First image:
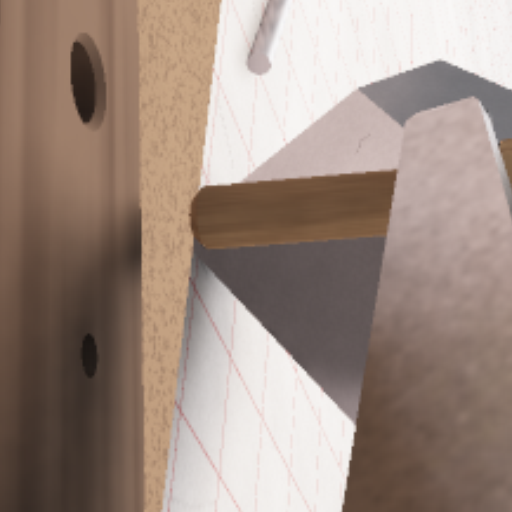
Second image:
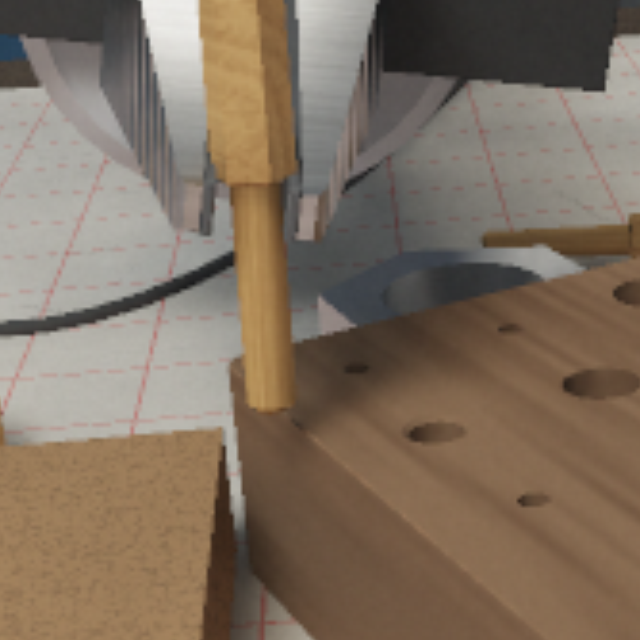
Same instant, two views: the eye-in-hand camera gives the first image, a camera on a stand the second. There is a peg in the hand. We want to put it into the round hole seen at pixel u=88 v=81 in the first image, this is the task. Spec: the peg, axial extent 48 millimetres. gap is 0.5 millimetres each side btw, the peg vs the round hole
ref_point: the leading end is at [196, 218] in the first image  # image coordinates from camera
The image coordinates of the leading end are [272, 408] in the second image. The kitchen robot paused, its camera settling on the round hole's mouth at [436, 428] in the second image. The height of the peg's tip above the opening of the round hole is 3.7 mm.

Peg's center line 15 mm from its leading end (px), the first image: [361, 204]
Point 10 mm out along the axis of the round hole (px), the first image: [209, 68]
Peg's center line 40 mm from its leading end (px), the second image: [245, 62]
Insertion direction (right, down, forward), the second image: [0.08, 0.96, 0.28]
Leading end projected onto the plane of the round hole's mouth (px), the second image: [275, 438]
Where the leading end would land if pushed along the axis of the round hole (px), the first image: [155, 222]
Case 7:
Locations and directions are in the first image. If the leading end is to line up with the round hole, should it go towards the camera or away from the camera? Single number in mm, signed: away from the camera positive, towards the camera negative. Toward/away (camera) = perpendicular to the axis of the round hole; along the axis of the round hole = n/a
-13
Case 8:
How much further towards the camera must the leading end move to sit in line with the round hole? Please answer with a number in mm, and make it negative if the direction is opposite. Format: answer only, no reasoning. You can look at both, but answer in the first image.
13
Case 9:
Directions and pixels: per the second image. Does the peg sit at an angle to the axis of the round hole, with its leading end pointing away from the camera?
No
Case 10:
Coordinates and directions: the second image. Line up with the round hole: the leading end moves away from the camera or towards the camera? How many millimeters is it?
Towards, 1 mm
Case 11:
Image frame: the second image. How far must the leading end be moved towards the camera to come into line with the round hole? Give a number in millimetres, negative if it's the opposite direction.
1
